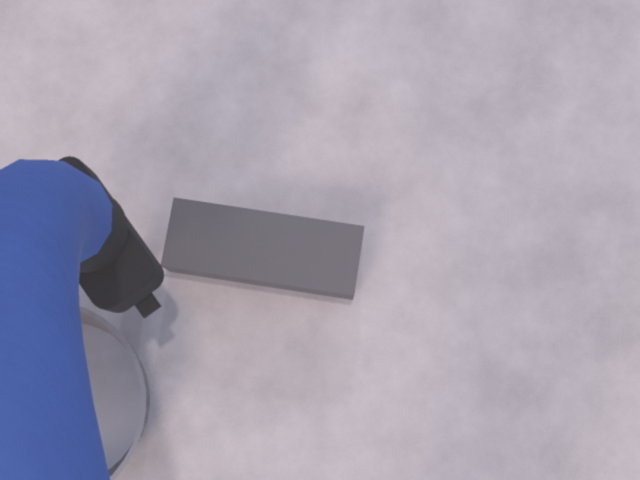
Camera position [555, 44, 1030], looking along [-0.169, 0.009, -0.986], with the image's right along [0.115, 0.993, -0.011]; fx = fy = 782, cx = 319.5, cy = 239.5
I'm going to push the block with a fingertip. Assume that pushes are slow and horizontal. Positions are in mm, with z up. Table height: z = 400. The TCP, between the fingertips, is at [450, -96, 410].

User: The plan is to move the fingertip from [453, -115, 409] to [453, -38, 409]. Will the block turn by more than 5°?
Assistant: No
